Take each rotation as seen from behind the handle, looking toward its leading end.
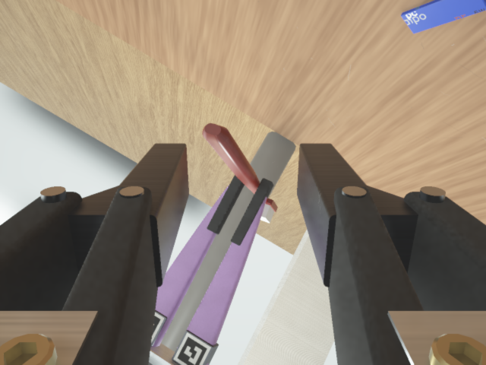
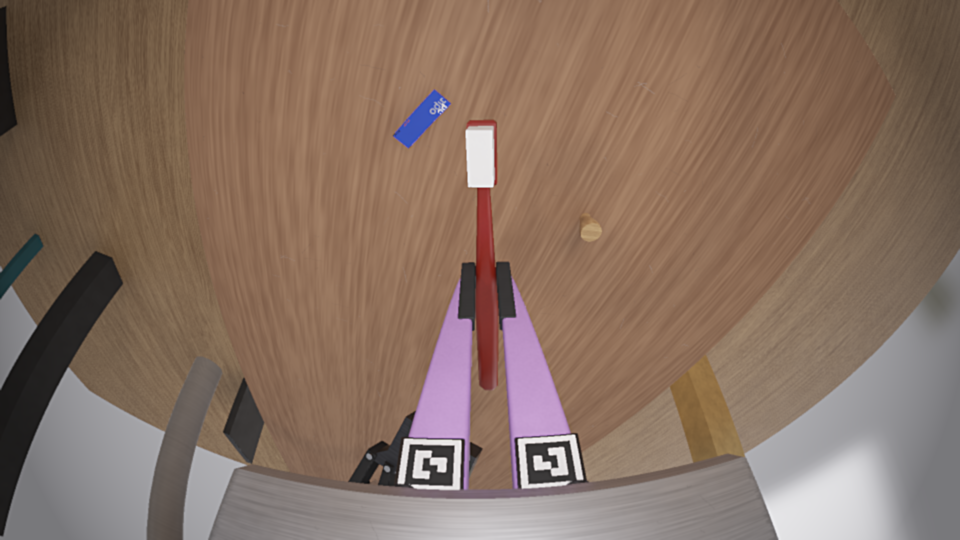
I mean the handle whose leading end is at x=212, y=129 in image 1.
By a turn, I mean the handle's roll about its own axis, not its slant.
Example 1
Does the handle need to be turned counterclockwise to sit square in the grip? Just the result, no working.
yes
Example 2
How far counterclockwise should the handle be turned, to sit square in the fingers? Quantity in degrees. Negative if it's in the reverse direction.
+6
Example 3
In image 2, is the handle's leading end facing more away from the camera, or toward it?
away
